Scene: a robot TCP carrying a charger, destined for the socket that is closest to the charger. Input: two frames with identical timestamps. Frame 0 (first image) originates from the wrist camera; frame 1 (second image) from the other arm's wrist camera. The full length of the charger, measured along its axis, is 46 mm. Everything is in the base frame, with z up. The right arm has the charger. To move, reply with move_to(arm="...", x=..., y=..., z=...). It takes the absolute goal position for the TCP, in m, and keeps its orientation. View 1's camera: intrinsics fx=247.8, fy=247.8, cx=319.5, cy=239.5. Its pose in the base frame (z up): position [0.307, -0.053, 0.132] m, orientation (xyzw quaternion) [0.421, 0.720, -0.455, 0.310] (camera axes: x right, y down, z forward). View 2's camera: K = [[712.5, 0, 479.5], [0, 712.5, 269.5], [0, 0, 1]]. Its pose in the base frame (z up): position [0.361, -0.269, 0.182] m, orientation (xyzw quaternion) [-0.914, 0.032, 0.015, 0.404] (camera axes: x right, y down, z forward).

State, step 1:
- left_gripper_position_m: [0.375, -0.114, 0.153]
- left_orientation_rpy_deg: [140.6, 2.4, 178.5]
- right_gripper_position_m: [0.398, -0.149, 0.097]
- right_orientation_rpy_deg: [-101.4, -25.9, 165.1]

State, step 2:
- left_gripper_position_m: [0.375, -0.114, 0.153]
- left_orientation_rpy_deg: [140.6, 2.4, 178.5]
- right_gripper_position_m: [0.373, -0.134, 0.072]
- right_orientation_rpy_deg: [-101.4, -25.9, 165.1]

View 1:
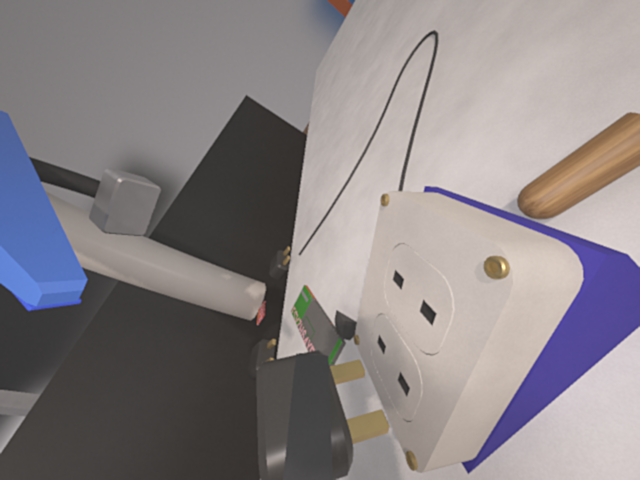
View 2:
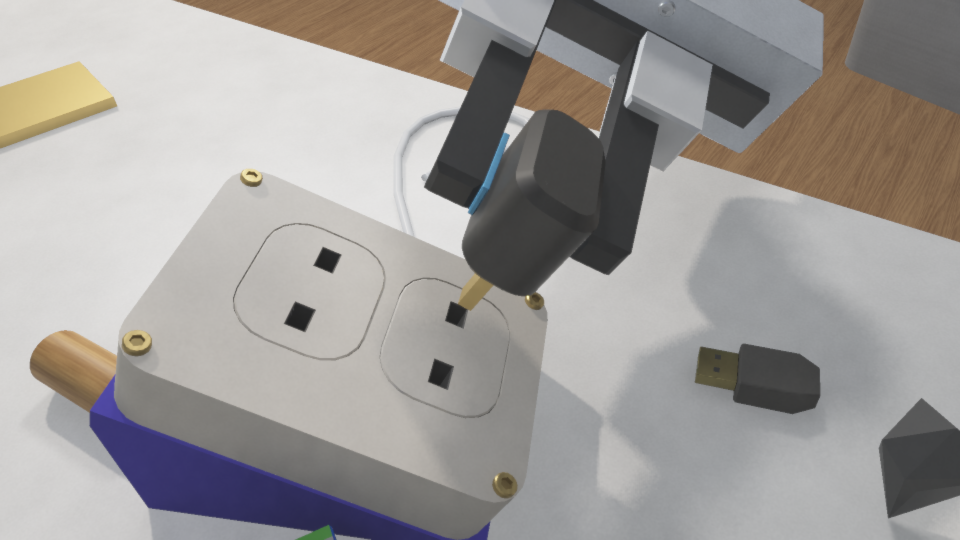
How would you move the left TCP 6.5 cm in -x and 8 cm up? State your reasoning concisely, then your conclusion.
Now at [0.375, -0.114, 0.153]
Move by [-0.065, 0.000, 0.080]
x: 0.375 - 0.065 = 0.310
y: -0.114 + 0.000 = -0.114
z: 0.153 + 0.080 = 0.233
Final answer: move_to(arm="left", x=0.310, y=-0.114, z=0.233)
